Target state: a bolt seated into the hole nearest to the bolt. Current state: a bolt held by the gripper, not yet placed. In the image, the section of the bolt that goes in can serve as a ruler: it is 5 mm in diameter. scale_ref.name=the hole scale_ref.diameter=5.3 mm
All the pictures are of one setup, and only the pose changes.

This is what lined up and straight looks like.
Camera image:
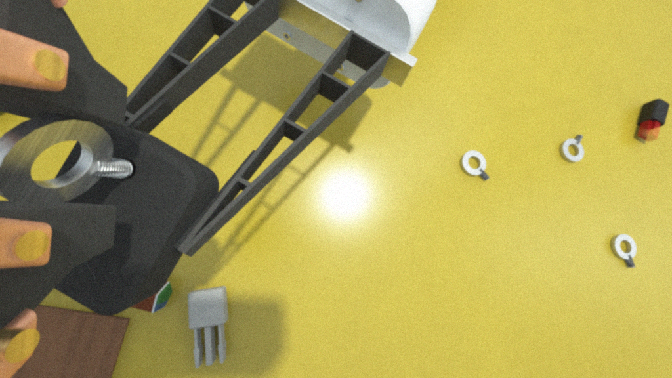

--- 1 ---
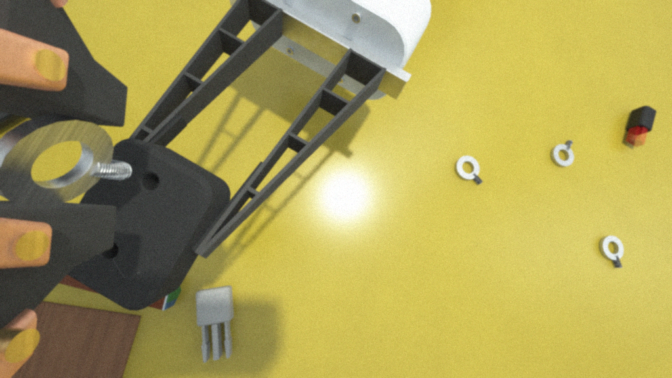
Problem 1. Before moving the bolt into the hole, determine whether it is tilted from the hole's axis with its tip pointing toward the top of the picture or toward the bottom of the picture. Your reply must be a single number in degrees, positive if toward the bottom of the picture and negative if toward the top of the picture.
2
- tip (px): (123, 171)
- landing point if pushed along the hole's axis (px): (149, 174)
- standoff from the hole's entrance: 10.3 mm
